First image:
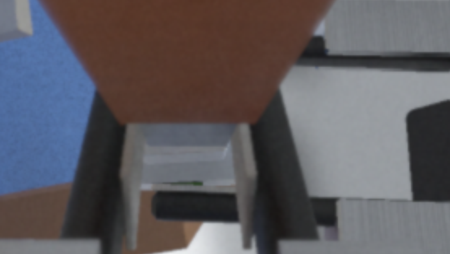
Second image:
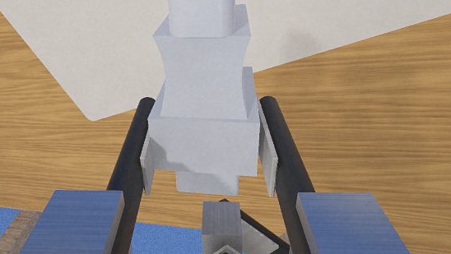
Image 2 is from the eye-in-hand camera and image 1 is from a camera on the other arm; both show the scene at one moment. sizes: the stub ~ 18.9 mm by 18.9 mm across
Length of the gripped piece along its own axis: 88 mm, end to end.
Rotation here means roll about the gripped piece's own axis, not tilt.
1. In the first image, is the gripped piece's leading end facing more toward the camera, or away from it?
Toward

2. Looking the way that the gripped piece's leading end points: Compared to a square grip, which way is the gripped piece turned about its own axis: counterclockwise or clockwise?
Clockwise

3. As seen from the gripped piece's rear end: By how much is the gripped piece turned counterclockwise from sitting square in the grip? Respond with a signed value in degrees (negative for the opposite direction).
-5
